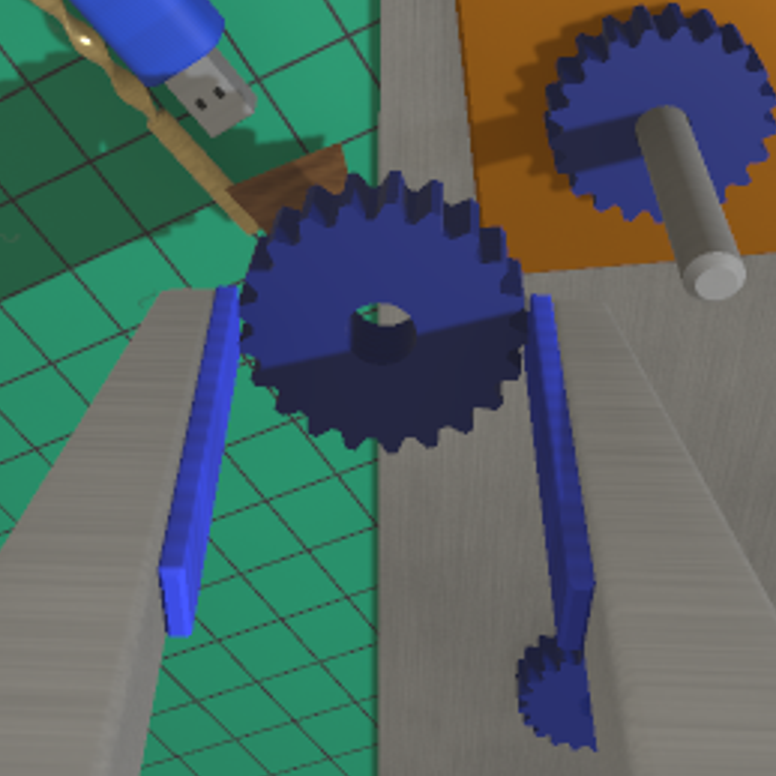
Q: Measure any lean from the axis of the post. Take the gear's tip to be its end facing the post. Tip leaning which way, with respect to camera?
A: Away from the camera.
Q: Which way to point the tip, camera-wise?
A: Toward the camera.
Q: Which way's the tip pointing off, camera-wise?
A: Away from the camera.
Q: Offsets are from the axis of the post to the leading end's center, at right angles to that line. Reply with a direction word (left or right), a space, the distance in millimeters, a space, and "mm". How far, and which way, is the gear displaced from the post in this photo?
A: left 39 mm
